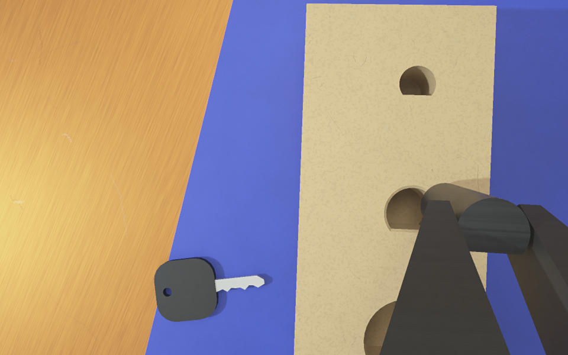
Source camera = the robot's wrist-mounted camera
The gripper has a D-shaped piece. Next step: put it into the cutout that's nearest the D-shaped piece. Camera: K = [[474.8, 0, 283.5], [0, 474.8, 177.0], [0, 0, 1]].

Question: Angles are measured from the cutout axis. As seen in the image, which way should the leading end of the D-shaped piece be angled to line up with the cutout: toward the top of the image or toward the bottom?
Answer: bottom
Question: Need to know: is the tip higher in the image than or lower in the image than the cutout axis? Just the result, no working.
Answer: higher
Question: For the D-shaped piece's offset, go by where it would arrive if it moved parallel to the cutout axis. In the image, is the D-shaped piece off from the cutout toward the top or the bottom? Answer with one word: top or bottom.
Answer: top
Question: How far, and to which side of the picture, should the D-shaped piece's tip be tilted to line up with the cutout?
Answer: 3.9° to the left
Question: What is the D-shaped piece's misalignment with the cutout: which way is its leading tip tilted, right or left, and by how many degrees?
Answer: Right, 3.9 degrees
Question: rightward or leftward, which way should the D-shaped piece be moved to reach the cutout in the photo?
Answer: leftward
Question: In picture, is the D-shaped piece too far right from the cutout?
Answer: Yes
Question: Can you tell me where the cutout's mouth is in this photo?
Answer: (412, 213)
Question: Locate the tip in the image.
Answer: (444, 206)
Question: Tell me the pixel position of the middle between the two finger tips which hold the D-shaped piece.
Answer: (475, 220)
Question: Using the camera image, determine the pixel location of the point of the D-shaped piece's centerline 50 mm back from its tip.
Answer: (485, 228)
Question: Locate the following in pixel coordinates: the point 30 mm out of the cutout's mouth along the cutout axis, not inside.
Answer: (433, 221)
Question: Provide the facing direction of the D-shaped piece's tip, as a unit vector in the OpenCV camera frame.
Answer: [0.13, -0.05, 0.99]
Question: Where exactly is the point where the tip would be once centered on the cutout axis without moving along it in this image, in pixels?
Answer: (416, 215)
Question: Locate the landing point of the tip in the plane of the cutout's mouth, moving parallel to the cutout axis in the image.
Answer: (440, 205)
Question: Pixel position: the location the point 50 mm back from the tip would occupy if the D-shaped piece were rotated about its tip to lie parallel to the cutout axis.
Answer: (499, 219)
